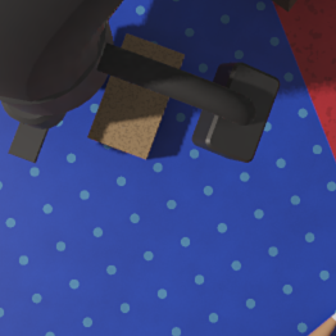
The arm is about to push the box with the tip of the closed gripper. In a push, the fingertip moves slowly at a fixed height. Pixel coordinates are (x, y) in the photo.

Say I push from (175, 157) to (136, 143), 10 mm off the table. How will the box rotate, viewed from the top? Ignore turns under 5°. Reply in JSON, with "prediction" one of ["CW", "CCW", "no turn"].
{"prediction": "CW"}
